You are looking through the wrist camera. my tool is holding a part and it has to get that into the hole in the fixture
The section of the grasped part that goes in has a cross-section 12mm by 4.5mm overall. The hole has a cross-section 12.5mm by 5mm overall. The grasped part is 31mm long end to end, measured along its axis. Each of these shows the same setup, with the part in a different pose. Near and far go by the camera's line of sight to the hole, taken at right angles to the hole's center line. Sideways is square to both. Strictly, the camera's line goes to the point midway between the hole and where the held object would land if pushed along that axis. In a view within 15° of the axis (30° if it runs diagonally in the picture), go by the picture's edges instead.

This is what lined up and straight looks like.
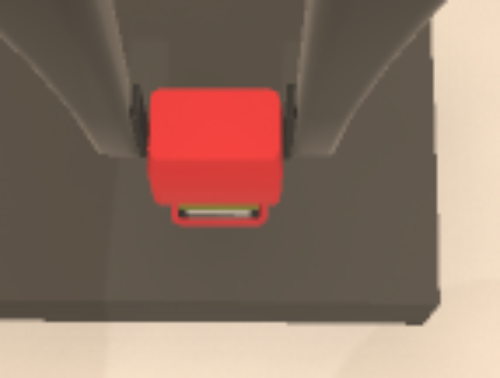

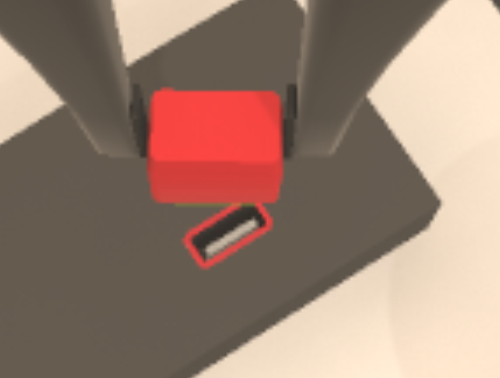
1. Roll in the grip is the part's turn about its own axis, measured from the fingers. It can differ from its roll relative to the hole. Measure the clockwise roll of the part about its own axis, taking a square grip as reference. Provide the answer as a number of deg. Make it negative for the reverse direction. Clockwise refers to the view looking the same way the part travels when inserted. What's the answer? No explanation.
0

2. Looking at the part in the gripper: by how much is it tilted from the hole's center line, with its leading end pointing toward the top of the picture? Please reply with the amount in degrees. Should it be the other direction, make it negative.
2

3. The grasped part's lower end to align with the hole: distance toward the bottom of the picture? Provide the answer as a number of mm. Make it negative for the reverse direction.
0.0

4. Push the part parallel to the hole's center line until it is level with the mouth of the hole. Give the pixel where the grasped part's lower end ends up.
(217, 231)

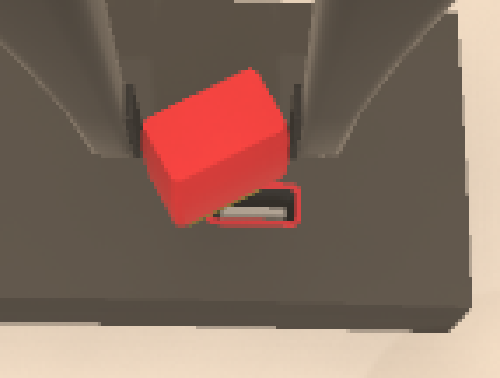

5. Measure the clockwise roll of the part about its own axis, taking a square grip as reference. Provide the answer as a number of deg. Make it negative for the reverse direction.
-28

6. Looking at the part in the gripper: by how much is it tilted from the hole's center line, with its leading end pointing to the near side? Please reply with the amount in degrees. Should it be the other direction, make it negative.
-4

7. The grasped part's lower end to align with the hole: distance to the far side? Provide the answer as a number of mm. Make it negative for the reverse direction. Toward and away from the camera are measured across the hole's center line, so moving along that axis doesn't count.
0.9

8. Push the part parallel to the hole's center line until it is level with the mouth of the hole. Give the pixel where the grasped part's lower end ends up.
(217, 203)

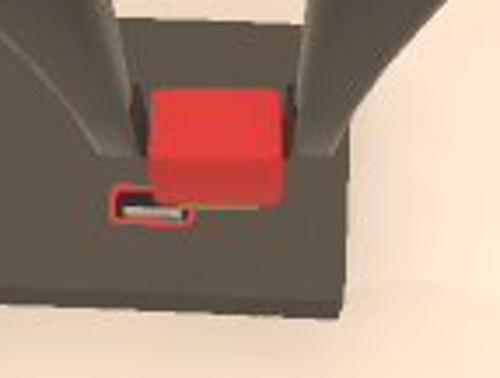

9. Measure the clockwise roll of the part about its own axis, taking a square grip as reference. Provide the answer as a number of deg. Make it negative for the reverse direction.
0

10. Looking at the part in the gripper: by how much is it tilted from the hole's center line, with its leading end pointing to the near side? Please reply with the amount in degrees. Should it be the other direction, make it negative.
0

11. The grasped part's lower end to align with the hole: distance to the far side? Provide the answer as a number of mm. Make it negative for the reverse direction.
8.0

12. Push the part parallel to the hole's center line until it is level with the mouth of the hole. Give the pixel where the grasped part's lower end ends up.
(222, 237)

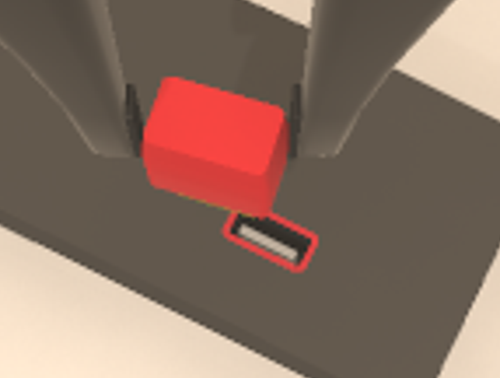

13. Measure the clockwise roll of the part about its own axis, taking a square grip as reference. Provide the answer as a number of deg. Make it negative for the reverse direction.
17

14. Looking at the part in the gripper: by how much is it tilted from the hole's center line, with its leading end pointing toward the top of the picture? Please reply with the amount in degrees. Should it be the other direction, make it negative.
1

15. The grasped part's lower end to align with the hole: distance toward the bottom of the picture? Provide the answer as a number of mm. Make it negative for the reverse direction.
3.5

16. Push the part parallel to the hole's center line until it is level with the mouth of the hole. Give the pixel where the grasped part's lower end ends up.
(222, 214)

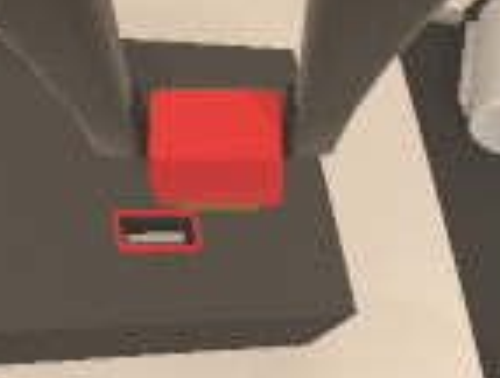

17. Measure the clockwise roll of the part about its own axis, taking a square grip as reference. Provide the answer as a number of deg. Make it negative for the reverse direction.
0

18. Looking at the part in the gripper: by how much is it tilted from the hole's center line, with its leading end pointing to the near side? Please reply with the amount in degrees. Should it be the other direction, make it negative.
-25

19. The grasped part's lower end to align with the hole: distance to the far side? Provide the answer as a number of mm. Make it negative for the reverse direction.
-3.4

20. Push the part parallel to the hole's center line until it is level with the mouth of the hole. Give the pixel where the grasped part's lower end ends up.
(183, 230)

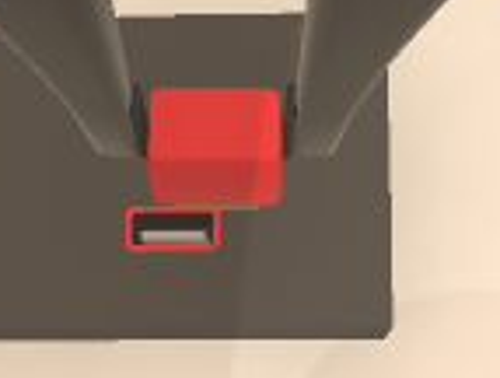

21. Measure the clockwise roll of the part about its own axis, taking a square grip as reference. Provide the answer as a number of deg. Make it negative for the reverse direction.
0

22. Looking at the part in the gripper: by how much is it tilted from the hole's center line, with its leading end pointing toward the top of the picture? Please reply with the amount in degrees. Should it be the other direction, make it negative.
-3

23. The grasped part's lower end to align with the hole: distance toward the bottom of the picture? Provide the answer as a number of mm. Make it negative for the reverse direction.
3.8

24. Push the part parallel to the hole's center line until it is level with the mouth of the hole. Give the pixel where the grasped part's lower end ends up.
(220, 203)

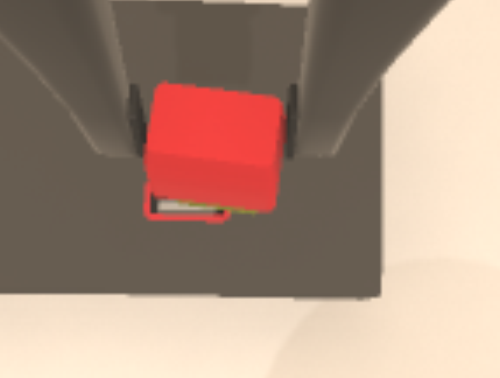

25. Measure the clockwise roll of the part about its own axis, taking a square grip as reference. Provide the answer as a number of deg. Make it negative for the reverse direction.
8

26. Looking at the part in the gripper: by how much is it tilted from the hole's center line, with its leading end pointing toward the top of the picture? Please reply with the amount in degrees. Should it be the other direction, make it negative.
-9

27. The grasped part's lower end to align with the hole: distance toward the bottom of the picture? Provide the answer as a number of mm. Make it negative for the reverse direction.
-2.3

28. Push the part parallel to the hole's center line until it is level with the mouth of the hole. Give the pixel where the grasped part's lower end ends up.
(207, 213)
